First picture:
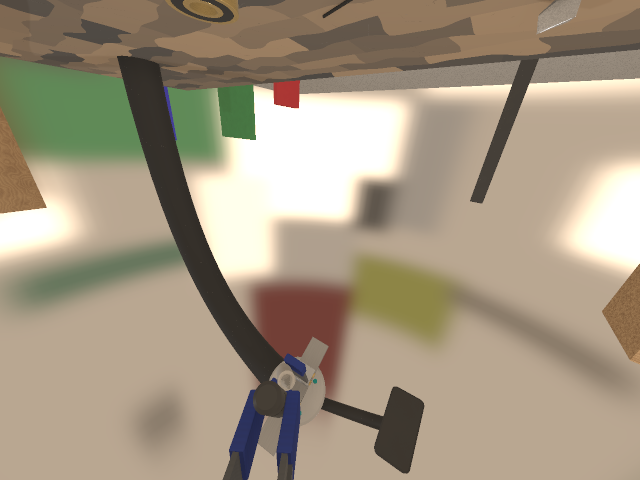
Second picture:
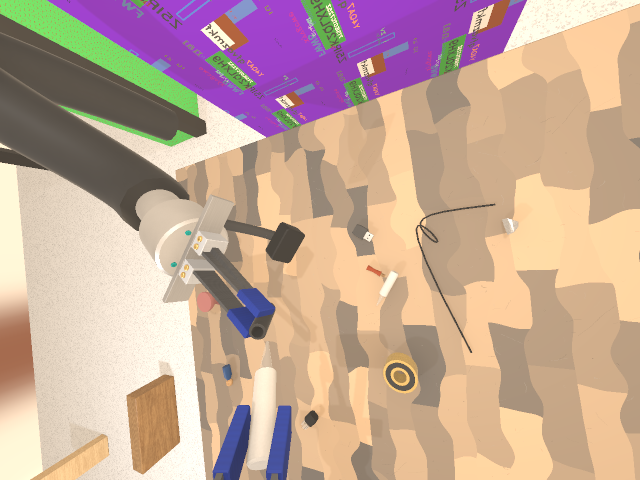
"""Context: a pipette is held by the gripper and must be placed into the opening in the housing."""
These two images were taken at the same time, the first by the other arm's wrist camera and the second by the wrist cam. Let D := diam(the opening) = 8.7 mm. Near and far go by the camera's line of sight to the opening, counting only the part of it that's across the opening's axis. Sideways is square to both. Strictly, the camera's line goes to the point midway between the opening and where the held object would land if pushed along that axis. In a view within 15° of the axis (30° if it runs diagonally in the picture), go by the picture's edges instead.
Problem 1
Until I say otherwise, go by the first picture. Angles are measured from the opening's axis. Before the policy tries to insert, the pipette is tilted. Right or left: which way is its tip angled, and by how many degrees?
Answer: Right, 12 degrees

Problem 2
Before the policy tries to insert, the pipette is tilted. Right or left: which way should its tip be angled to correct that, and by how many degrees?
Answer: Left, 12 degrees

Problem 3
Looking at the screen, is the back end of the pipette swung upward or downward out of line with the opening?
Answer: upward

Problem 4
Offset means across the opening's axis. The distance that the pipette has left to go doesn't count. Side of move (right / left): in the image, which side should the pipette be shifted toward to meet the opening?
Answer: Left

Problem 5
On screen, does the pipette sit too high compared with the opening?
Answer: Yes

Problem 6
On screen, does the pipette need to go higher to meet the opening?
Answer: No
